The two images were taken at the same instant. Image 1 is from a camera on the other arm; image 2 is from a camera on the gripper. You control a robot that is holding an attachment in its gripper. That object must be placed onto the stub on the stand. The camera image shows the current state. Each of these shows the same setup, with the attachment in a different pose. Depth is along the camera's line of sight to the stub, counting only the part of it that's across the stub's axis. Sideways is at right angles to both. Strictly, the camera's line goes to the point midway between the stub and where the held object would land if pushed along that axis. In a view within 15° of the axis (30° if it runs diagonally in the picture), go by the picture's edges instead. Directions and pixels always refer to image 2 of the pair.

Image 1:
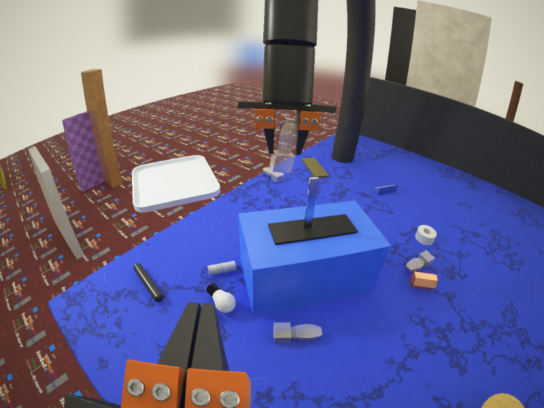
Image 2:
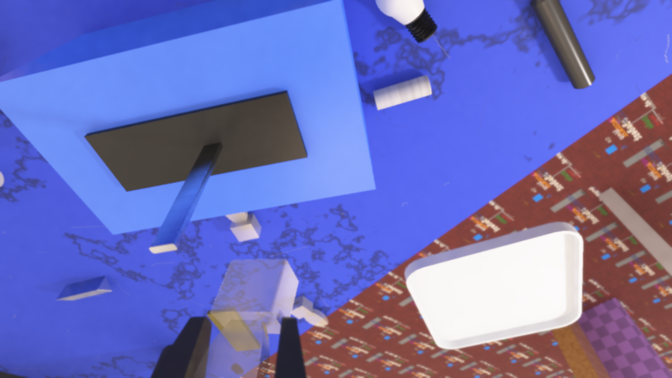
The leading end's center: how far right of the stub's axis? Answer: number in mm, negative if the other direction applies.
33
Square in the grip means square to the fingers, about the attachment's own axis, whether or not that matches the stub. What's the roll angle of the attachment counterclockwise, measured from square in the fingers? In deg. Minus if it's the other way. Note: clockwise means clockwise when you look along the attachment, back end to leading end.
15
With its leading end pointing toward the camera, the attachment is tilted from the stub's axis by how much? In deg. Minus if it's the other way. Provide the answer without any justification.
8
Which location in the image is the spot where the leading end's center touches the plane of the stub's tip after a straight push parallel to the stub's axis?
(267, 258)

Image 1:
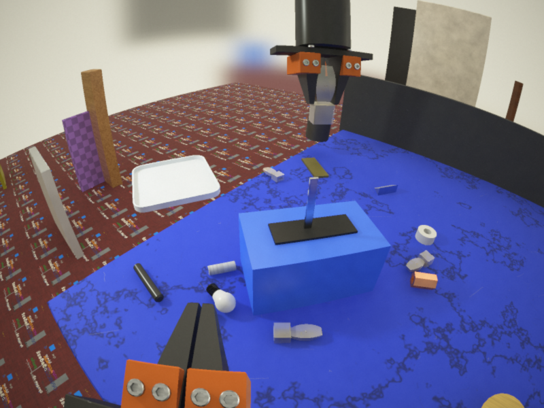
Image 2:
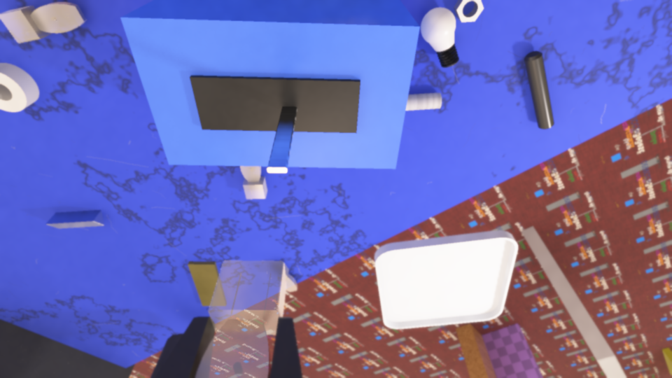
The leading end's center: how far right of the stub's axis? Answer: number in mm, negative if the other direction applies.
0
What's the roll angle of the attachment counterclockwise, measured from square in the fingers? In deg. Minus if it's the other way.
0
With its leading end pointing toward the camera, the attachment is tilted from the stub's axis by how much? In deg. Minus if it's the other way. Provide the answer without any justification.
0
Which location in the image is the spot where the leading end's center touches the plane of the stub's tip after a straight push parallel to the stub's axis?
(277, 170)

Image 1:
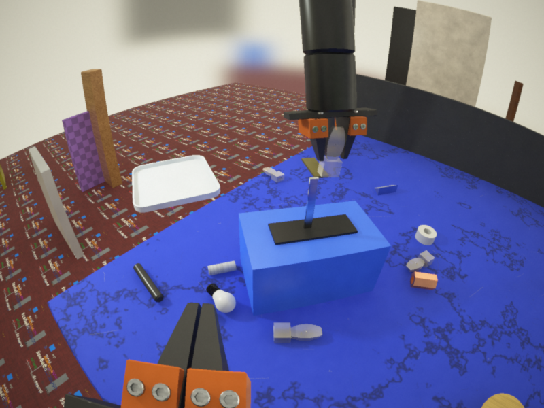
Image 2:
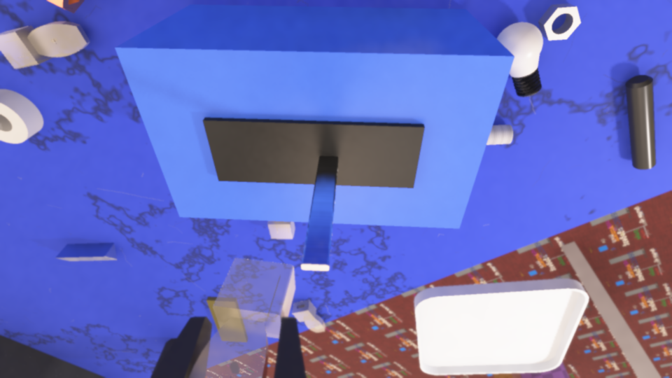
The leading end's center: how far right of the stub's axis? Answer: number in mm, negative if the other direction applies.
-15
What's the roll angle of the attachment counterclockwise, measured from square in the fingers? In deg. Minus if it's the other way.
0
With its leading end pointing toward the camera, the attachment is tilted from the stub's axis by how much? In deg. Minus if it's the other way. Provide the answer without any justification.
1
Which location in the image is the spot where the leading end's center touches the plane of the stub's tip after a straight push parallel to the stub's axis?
(266, 271)

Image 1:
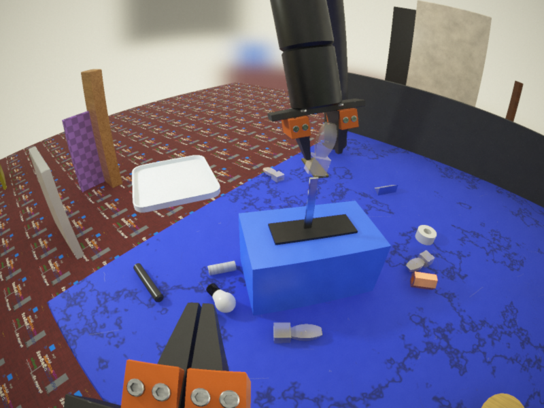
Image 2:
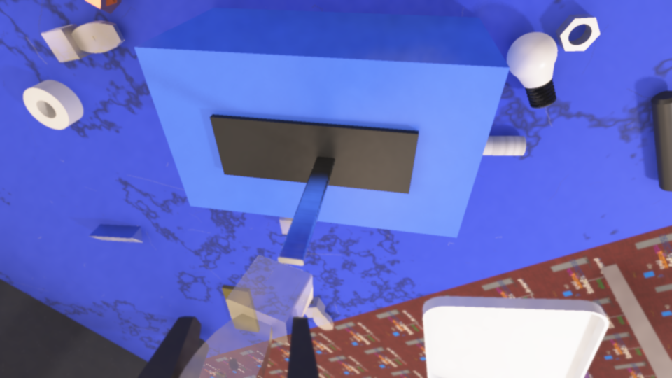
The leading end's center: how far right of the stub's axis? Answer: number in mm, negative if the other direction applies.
0
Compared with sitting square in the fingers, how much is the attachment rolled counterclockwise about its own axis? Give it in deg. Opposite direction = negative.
0
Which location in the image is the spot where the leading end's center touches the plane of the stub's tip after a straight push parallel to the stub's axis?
(291, 261)
